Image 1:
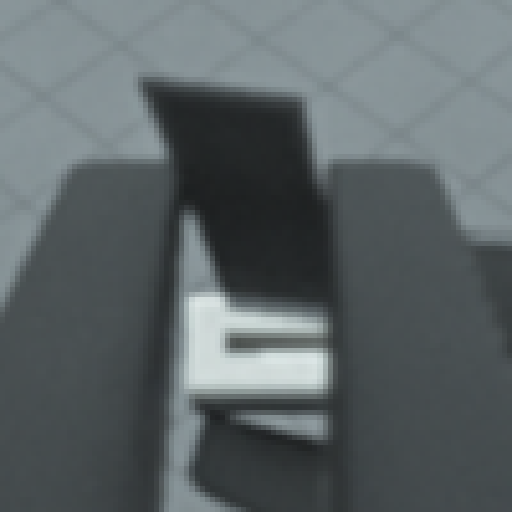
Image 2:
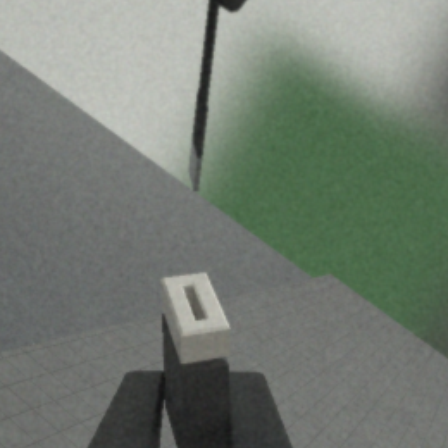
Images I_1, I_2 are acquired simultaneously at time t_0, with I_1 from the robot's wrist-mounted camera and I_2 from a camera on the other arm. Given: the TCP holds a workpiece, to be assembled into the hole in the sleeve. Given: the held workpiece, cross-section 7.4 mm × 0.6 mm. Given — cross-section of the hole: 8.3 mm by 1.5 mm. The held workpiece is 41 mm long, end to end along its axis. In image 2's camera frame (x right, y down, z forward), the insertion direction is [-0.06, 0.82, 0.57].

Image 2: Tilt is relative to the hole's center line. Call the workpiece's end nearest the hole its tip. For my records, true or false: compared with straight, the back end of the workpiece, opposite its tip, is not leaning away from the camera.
False

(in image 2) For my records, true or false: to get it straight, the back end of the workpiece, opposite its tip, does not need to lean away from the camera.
True
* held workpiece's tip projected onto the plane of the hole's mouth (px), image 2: (193, 300)

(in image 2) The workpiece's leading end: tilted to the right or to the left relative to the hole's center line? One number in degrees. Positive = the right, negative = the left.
-6
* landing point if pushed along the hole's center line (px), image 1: (284, 343)
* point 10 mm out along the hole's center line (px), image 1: (288, 328)
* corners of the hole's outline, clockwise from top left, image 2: (182, 284), (192, 283), (206, 317), (195, 319)
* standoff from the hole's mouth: 18.1 mm
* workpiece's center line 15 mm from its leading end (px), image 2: (207, 54)
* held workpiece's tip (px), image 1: (288, 314)
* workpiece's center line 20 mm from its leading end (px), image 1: (260, 222)

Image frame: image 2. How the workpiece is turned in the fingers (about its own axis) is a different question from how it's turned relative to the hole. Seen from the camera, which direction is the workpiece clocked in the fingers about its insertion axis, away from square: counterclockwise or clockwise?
clockwise

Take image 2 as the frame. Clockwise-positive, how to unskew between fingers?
-9°
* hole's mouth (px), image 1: (285, 343)
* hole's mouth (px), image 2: (194, 300)
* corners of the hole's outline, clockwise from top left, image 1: (225, 332), (345, 332), (345, 353), (225, 354)
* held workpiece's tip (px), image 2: (193, 180)
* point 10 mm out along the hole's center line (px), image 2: (193, 237)

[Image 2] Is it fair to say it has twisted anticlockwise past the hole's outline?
No

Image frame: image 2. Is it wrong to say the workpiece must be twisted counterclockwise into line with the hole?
No
